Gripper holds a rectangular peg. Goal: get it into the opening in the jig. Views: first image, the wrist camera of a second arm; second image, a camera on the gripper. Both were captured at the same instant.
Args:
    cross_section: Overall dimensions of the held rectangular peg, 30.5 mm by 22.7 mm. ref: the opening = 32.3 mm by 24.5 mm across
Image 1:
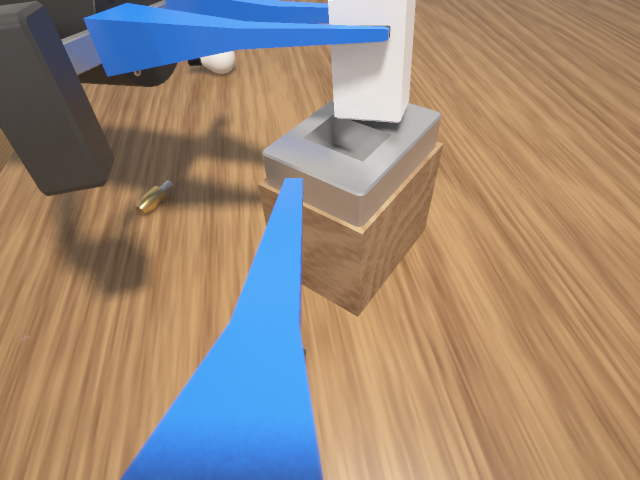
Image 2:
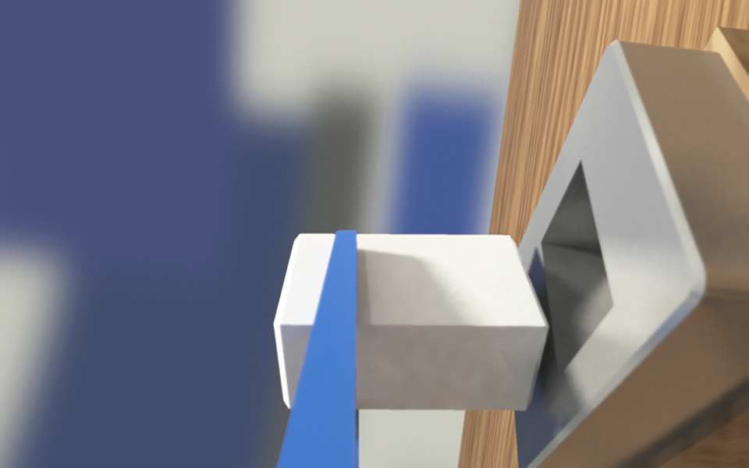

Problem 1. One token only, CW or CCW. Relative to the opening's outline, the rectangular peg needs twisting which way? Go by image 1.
CW

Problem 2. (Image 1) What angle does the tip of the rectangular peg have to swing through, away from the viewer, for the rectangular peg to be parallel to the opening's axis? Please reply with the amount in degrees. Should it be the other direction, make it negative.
6

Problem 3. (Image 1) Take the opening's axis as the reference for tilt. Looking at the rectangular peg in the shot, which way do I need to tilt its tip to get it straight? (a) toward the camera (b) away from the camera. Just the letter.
b

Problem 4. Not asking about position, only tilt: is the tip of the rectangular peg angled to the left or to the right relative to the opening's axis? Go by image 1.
Right

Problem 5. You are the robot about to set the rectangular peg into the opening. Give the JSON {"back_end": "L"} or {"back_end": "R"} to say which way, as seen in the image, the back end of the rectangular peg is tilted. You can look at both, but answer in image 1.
{"back_end": "L"}

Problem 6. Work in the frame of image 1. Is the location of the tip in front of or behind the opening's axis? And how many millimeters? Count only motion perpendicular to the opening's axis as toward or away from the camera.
Behind, 16.7 mm

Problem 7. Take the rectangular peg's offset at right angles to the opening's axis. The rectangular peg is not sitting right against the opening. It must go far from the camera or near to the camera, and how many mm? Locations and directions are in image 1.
Near to the camera, by 16.7 mm.
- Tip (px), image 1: (372, 111)
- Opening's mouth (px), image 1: (347, 136)
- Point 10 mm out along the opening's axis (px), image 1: (347, 116)
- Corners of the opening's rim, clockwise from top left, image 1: (302, 138), (333, 114), (391, 134), (362, 161)
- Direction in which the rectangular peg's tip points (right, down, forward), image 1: [0.08, 0.75, 0.65]
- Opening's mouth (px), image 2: (570, 267)
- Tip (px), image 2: (522, 317)
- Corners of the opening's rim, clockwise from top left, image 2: (581, 159), (614, 305), (558, 377), (540, 242)
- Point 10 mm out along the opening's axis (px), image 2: (516, 260)
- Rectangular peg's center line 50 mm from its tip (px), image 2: (290, 316)
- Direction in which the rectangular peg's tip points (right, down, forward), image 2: [1.00, 0.01, 0.00]
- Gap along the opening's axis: 3.1 mm
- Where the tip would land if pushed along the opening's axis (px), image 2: (536, 319)
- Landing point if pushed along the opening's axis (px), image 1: (372, 117)
